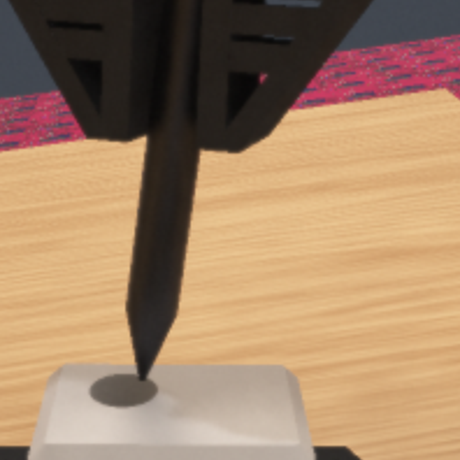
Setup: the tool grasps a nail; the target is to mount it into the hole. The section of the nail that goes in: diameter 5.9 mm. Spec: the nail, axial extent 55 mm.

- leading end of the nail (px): [142, 379]
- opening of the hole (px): [123, 390]
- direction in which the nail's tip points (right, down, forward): [-0.15, 0.94, 0.31]
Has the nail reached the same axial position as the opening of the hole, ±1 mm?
yes
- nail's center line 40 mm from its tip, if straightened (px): [144, 31]
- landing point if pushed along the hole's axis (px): [142, 380]
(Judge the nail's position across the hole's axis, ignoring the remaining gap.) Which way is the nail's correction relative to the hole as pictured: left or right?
Left
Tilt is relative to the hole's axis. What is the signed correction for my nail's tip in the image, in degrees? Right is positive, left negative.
6°
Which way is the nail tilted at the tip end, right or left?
Left
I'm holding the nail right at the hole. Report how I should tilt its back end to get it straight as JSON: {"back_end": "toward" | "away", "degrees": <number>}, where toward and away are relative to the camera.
{"back_end": "away", "degrees": 2}
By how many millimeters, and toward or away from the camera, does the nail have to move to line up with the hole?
2 mm toward the camera.
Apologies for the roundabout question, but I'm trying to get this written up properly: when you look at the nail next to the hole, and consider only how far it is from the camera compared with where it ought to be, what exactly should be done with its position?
Move it closer to the camera
